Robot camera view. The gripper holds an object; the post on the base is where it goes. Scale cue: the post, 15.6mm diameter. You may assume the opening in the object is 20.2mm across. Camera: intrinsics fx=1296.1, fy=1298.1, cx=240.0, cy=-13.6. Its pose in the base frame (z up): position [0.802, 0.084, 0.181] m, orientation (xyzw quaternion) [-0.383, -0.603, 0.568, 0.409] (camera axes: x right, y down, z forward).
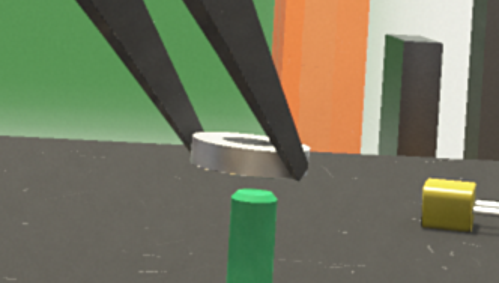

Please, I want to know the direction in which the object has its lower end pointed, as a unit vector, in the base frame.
[0.04, -0.04, -1.00]

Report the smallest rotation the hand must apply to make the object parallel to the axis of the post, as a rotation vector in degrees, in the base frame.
[2, 2, 0]

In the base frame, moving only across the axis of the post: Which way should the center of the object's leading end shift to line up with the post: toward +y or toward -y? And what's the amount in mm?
+y, 1 mm

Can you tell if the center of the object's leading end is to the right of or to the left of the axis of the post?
left

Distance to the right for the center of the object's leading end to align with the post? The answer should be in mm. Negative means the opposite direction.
3

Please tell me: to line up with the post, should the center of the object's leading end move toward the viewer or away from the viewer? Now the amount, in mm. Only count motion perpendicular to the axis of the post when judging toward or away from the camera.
Hard to tell from this view: probably between 1 mm away and 14 mm away. A closer look or another angle would help.

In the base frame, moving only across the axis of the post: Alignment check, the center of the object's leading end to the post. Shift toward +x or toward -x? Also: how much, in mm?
-x, 4 mm

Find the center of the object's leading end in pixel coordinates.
(248, 168)

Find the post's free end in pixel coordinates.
(254, 192)

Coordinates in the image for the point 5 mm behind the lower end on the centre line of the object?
(250, 153)

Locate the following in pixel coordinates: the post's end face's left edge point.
(237, 191)

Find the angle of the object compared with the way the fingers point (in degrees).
44.4°

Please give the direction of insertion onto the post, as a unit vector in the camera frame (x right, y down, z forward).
[-0.06, 1.00, 0.02]

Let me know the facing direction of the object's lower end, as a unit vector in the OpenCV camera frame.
[-0.11, 0.99, 0.00]

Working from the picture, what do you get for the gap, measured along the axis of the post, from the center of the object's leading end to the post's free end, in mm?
8 mm

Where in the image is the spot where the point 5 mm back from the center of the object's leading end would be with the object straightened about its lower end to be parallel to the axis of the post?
(249, 153)

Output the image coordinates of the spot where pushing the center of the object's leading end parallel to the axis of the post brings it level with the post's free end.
(247, 193)
